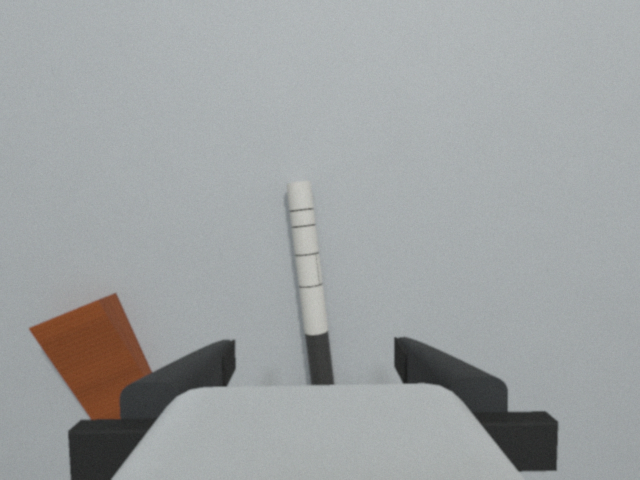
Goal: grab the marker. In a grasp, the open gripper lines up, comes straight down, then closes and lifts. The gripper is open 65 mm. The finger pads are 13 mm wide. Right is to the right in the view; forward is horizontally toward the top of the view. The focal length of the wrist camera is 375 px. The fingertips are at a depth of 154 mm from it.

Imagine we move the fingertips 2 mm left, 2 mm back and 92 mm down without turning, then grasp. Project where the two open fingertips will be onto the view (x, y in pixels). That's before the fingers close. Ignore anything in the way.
(261, 305) and (360, 303)

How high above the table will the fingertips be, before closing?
14 mm

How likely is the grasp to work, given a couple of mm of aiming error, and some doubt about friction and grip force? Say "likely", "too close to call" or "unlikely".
unlikely

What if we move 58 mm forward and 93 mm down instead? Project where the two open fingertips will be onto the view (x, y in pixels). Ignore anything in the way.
(264, 212) and (364, 211)

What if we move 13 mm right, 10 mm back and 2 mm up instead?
(266, 379) and (425, 376)

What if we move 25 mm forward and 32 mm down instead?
(248, 280) and (380, 278)

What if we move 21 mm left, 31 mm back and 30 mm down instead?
(205, 393) and (337, 390)
